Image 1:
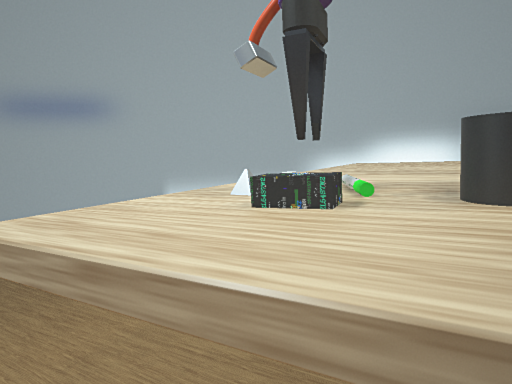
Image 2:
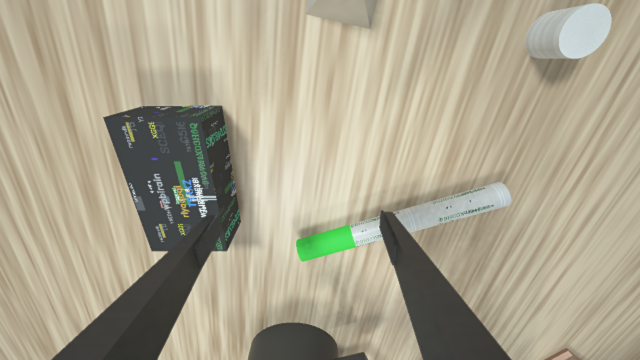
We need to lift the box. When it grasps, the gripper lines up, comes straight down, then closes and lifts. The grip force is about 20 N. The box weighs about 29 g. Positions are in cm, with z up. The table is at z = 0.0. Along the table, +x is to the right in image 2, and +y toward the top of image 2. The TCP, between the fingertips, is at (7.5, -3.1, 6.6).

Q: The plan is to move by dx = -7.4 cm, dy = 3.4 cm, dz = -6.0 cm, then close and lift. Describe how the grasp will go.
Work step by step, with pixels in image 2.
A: Open fingertips: (116, 109) and (231, 107)
Their height above the table: 0.6 cm
Way in: clear.
The fingers overlap it by 2.5 cm from their tips.
Width at the pads: 4.5 cm
Once gripped, the pads press on it head-on.
Weight: about 29 g
Center of mass: (186, 180), 4.0 cm horizontally from the middle of where it's gripped
The pads can hold that.
Answer: It's held firmly, and lifts cleanly.

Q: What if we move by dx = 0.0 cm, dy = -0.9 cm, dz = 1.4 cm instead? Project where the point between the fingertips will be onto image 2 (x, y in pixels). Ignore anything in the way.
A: (298, 261)

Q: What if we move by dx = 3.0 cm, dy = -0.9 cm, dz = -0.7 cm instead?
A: (369, 227)

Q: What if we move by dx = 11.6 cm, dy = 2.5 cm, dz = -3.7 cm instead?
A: (537, 135)

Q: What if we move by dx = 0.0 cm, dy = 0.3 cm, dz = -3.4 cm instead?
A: (304, 178)
